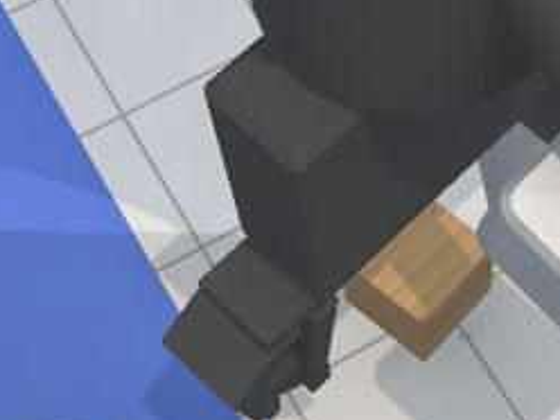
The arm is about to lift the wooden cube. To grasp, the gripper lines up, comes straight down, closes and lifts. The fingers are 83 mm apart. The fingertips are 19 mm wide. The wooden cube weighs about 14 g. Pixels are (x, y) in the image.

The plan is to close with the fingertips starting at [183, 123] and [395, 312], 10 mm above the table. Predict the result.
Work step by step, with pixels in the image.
Way in: a finger hits the wooden cube at [437, 278].
Answer: A finger hits the wooden cube on the way in.
